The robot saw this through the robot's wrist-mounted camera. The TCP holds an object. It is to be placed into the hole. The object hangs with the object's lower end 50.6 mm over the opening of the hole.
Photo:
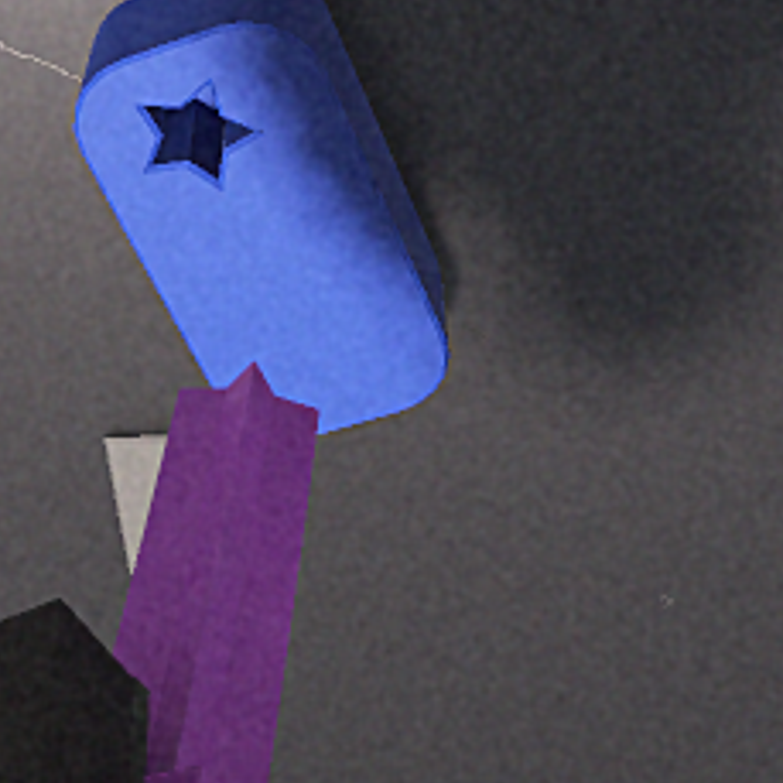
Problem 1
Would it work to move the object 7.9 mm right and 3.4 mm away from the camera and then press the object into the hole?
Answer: No. That move goes the wrong way. Swing the object's back end 5° right, pivoting on its leading end. Twist it 8° clockwise, as seen from its back end. Shift the object 7.9 mm left and 3.4 mm away from the camera. Then guide it straight in.
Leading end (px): [247, 415]
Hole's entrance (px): [195, 137]
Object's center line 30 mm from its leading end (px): [196, 679]
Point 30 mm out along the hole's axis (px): [173, 294]
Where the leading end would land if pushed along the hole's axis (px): [265, 118]
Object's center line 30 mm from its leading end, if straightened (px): [229, 685]
